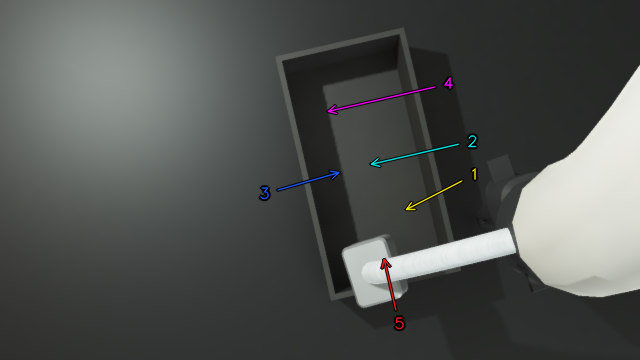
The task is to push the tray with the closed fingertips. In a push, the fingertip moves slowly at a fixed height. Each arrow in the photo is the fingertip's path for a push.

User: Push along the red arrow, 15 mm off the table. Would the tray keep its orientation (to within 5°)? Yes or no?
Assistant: Yes
